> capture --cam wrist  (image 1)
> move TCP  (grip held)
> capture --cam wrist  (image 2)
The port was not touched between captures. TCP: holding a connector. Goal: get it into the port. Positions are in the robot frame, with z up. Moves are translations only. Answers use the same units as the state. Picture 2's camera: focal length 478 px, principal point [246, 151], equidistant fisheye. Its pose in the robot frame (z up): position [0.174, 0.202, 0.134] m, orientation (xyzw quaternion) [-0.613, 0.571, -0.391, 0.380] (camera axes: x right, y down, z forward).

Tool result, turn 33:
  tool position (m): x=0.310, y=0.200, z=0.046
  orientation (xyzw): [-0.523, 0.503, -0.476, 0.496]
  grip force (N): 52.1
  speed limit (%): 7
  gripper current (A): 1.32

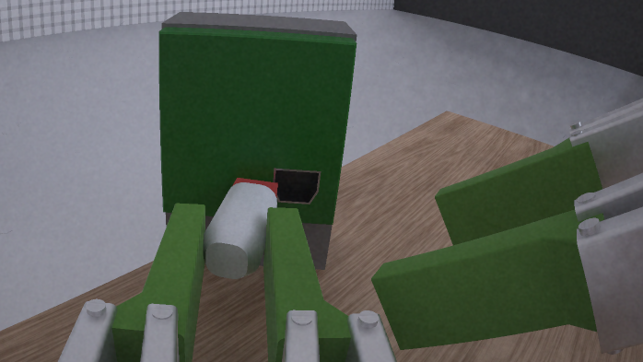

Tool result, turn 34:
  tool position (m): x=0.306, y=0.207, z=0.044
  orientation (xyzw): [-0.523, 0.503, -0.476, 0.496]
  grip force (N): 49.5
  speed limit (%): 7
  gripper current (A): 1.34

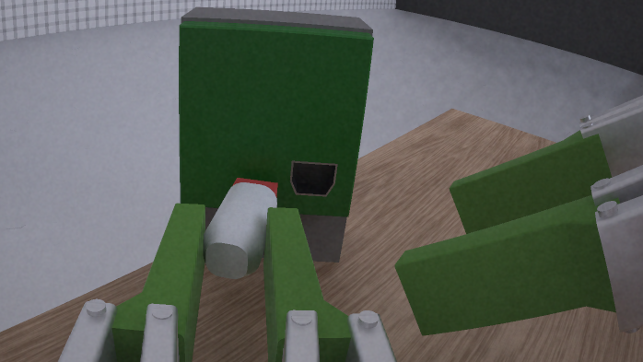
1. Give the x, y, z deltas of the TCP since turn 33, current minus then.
x=-0.004, y=0.007, z=-0.002
